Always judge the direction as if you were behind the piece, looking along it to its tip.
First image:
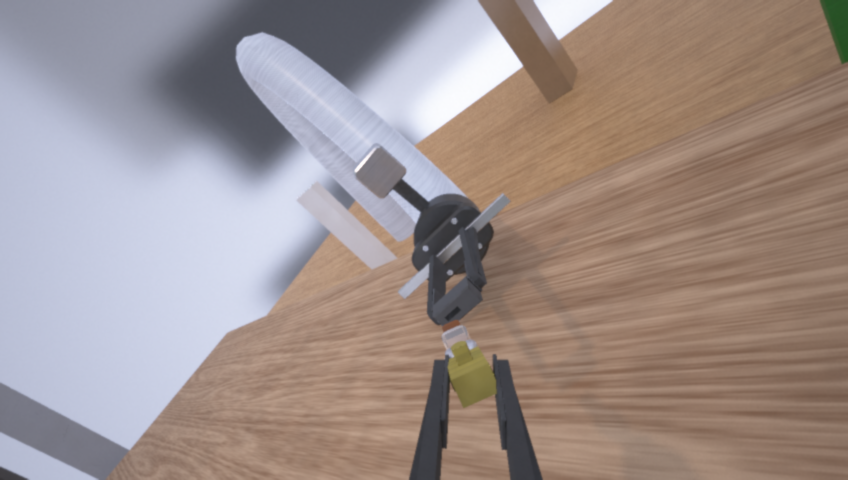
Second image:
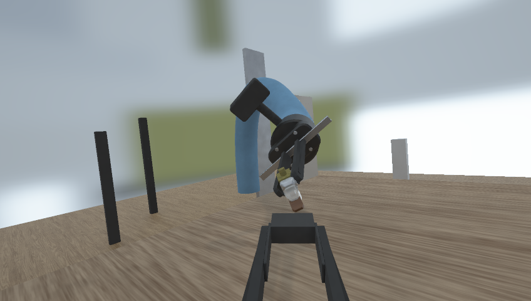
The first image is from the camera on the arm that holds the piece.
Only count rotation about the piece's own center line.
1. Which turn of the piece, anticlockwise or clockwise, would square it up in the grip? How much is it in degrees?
21° clockwise

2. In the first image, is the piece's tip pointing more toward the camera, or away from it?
away
